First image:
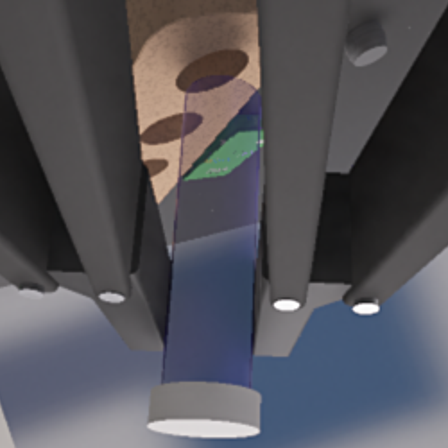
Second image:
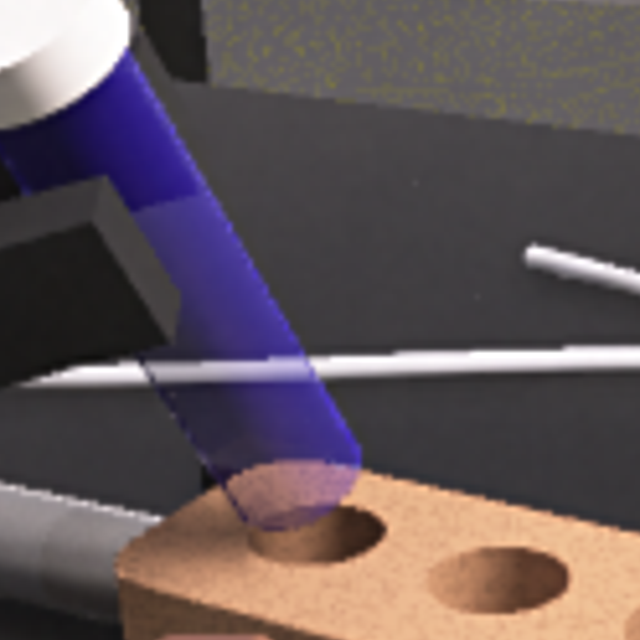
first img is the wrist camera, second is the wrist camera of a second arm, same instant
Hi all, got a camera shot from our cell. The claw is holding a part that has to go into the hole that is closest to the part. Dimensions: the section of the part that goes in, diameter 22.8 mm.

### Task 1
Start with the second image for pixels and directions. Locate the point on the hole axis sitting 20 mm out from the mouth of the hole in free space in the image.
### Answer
(306, 425)
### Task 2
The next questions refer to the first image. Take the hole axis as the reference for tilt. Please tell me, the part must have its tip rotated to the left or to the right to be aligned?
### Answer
To the left.
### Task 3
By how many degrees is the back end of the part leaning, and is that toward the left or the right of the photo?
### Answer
20°, toward the left.
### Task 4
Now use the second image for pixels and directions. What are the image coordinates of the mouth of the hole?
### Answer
(316, 534)
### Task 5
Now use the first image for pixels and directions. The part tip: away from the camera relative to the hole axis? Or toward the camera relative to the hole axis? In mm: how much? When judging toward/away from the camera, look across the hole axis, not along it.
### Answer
2.0 mm toward
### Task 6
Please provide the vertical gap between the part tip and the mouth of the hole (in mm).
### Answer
9.7
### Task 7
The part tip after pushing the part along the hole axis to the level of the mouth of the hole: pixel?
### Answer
(212, 68)
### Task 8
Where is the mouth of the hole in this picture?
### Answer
(212, 72)
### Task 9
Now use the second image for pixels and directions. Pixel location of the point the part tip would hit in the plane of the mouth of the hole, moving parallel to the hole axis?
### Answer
(304, 534)
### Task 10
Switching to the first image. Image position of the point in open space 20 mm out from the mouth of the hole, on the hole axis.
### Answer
(235, 133)
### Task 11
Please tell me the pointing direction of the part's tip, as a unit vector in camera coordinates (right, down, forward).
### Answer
[0.04, -0.95, 0.32]
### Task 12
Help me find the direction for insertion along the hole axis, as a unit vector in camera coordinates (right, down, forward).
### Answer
[-0.34, -0.94, 0.04]
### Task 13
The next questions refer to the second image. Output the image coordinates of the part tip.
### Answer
(300, 482)
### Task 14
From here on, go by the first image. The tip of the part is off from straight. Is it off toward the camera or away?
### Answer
away
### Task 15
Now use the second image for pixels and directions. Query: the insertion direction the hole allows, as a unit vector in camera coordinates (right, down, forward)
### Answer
[0.04, 0.89, 0.45]
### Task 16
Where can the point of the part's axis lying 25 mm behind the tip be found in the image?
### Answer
(236, 380)
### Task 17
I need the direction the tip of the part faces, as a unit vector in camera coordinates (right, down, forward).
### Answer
[0.33, 0.63, 0.71]
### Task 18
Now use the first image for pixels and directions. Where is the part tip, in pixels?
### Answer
(223, 99)
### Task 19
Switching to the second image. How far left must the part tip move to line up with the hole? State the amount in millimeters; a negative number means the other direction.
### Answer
-2.0
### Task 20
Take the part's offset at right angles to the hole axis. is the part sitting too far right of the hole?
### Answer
no
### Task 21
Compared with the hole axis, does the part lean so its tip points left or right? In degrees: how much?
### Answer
20 degrees right
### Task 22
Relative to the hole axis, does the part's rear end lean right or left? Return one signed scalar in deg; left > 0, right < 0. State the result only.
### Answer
20
